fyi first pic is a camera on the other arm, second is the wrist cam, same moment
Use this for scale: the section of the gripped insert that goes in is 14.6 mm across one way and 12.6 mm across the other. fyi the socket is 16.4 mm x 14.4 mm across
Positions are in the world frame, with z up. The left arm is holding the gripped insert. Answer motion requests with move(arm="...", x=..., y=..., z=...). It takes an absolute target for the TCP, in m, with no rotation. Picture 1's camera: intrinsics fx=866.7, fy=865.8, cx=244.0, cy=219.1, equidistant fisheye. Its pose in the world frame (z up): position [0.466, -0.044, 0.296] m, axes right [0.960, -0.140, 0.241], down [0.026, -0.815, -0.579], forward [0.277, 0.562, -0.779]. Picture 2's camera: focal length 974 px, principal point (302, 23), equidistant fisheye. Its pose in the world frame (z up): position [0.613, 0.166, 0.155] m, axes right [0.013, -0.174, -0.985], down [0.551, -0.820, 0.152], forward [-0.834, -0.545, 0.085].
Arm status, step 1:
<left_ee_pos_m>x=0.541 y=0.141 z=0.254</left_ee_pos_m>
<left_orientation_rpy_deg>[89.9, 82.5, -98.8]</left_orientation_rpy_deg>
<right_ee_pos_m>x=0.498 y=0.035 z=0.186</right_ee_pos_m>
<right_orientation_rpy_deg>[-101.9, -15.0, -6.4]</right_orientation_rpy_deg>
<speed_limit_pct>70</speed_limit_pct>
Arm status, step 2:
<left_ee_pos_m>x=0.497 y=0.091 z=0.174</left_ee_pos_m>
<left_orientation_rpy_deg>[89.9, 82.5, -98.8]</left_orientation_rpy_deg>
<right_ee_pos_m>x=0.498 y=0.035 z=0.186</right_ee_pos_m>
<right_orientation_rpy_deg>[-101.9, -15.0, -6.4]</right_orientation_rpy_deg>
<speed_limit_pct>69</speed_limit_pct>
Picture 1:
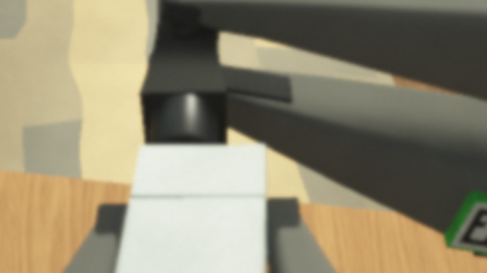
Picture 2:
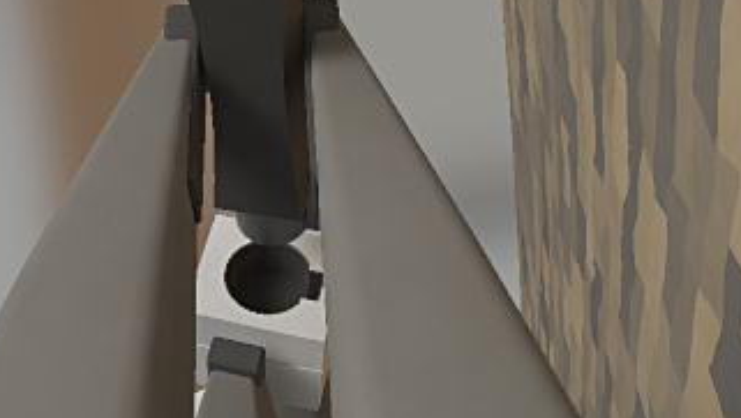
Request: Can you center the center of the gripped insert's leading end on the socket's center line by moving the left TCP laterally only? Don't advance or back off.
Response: move(arm="left", x=0.502, y=0.090, z=0.175)
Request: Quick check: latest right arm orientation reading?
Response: [-101.9, -15.0, -6.4]
